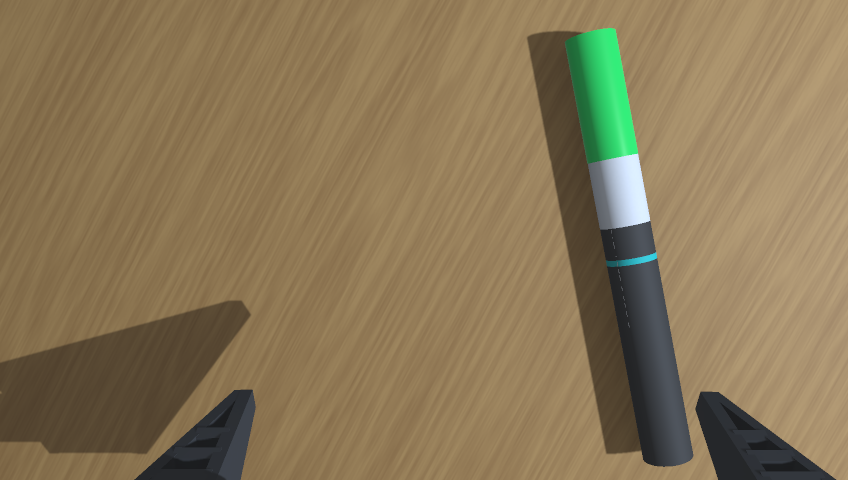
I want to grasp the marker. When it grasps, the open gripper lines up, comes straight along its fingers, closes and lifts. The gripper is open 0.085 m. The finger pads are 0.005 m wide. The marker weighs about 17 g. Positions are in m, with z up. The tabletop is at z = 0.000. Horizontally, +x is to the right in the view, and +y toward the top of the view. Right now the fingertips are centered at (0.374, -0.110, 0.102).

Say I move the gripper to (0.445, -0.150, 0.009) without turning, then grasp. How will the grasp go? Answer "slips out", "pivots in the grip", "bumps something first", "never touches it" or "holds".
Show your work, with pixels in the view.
Open fingertips: (541, 439) and (799, 440)
Their height above the table: 0.009 m
Way in: clear.
The fingers overlap it by 0.009 m from their tips.
Width at the pads: 0.017 m
Once gripped, the pads press on it about 15° from head-on.
Weight: about 17 g
Center of mass: (629, 248)
The pads can hold that.
Answer: holds

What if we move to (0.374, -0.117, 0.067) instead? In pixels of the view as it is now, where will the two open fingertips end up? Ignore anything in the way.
(290, 385) and (640, 386)

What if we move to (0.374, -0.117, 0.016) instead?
(321, 342) and (590, 344)

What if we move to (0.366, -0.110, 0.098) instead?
(221, 392) and (652, 394)

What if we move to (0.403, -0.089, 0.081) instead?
(408, 275) and (794, 277)

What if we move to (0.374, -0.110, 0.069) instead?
(287, 360) and (643, 362)

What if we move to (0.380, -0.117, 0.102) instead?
(286, 434) and (728, 436)
